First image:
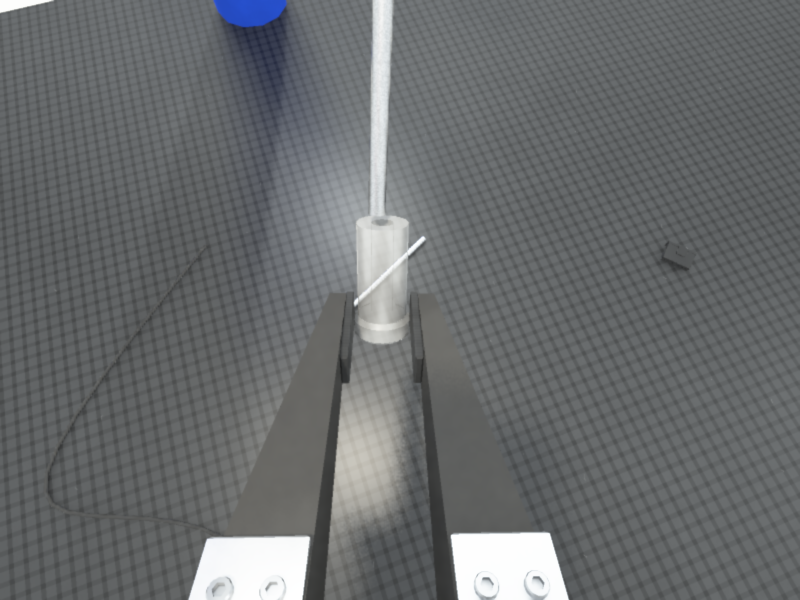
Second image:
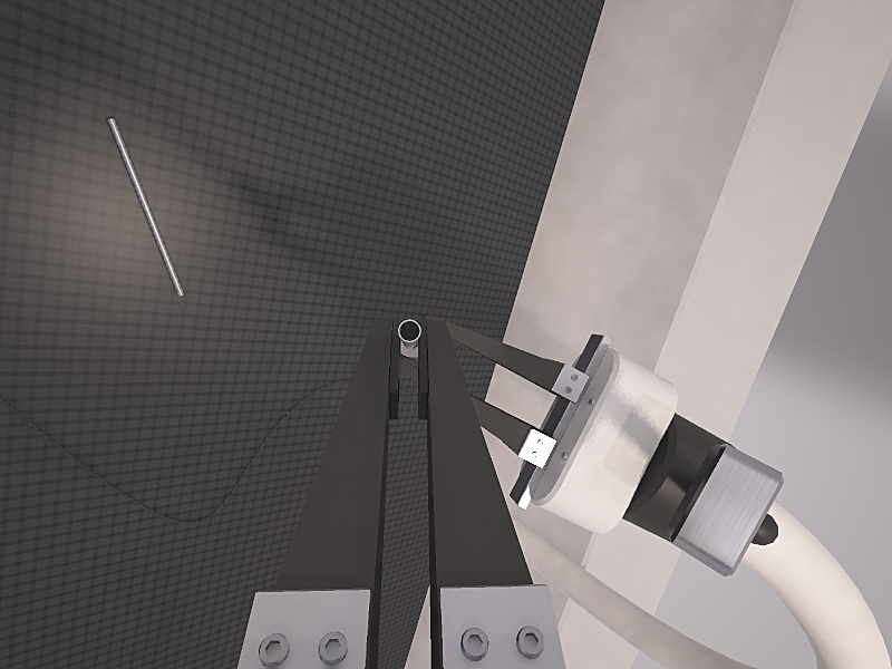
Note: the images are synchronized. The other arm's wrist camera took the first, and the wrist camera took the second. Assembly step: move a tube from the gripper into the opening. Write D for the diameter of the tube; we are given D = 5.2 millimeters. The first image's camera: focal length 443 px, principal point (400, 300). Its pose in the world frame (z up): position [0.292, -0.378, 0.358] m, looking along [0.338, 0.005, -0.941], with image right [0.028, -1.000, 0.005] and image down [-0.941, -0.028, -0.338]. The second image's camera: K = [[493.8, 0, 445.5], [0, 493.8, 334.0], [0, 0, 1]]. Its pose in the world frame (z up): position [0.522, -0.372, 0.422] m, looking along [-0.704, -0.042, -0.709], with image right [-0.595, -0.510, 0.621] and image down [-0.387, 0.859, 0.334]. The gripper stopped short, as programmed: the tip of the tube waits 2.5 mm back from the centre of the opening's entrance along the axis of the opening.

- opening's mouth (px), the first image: (382, 222)
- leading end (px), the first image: (376, 213)
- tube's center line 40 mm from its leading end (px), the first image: (381, 63)
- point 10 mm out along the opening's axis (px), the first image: (382, 189)
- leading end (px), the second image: (409, 344)
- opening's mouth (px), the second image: (412, 341)
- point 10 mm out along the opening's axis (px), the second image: (411, 341)
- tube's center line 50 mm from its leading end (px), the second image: (409, 341)
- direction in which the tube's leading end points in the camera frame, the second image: [-0.07, 0.04, 1.00]
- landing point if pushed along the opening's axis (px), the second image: (409, 344)
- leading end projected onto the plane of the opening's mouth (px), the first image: (376, 221)

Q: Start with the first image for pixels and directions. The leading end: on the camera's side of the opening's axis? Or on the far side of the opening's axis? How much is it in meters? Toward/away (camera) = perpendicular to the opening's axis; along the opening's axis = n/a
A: far side, 0.001 m

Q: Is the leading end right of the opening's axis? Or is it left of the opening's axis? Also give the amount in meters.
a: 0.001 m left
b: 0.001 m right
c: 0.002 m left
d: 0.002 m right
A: c

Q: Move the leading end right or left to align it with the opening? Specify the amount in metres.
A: right, 0.002 m

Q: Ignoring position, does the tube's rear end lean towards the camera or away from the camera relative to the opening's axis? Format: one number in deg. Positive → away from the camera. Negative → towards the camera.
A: -1
